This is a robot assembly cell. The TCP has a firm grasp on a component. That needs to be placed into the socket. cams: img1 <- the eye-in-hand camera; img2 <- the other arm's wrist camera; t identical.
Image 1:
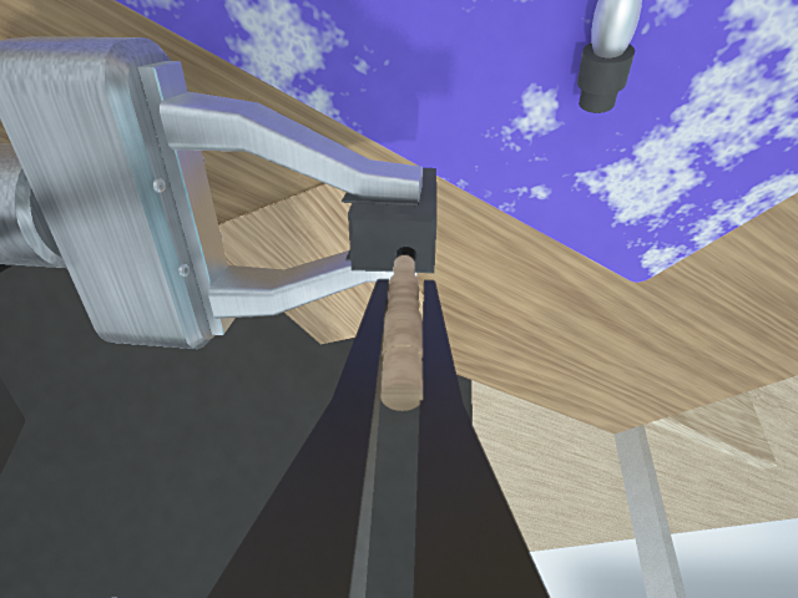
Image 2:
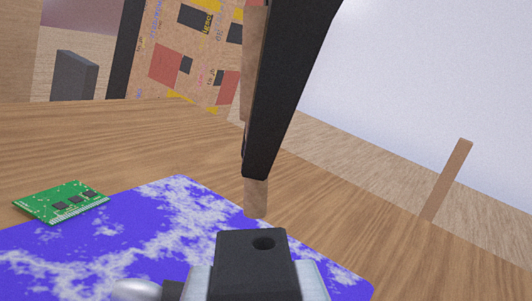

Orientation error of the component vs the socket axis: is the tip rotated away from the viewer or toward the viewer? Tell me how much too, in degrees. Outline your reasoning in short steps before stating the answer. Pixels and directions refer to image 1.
If it were straight, the component would be seen about 29° from end-on
It's seen about 33° from end-on
Its rear end leans 33 - 29 = 4° away from the viewer, so its tip points toward the viewer
So: 4 degrees toward
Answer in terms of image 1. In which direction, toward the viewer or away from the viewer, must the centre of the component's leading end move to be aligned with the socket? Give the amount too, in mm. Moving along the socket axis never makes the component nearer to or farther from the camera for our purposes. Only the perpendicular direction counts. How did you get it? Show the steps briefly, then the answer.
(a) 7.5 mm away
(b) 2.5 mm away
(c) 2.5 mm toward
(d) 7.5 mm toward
Image 1: tip at [404, 263], socket at [406, 256]
Image 2: tip at [254, 214], socket at [264, 242]
Let g be the gap along the axis, d the offset away from image 1's camera, and s the offset to the right in image 1
s ≈ -0.4 mm
In image 1 it looks 2.5 mm out along the axis: 0.47 g + 0.88 d = 2.5
In image 2 it looks 8.2 mm out along the axis: 0.84 g - 0.03 d + 0.54 s = 8.2
Solving: g = 9.9 mm, d = -2.5 mm
So: b
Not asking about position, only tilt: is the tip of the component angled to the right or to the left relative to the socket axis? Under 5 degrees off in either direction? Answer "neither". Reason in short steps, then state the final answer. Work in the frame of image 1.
Tip at [404, 263]
50 mm back along its center line: [402, 375]
If it were straight, that would be at [393, 364]
The difference has a component of 10.1 px to the right
At about 4.15 px/mm, that's 10.1 / 4.15 = 2.4 mm
Its rear end leans asin(2.4 / 50) = 3° that way, so its tip points to the left
So: neither
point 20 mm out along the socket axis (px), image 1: [403, 286]
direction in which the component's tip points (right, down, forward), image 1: [0.02, -0.61, 0.80]
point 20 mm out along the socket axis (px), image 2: [262, 181]
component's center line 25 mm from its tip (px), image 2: [258, 130]
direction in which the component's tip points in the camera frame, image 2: [-0.04, 0.96, 0.29]
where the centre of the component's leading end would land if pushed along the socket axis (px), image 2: [256, 243]
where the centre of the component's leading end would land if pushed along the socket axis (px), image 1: [405, 250]
